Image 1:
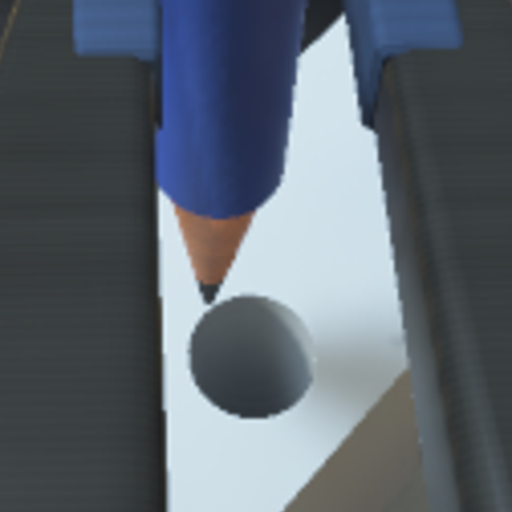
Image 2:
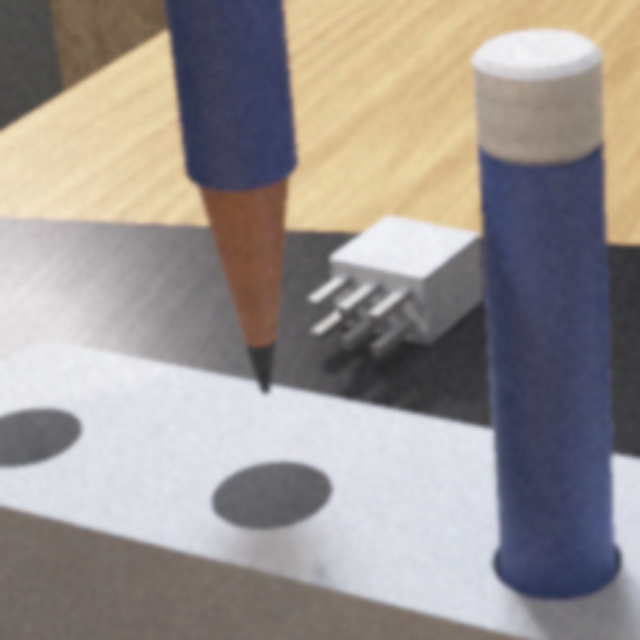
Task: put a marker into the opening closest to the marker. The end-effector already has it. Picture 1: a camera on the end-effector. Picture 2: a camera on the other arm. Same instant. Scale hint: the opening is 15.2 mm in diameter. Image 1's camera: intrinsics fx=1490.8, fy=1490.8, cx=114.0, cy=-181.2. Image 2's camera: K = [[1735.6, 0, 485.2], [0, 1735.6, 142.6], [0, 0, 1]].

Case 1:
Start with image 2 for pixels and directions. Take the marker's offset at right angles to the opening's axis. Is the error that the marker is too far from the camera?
Yes
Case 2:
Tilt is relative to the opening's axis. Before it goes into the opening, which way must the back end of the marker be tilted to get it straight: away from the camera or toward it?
The back end must be tilted 2° away from the camera.
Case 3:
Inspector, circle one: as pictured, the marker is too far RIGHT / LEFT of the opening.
Right
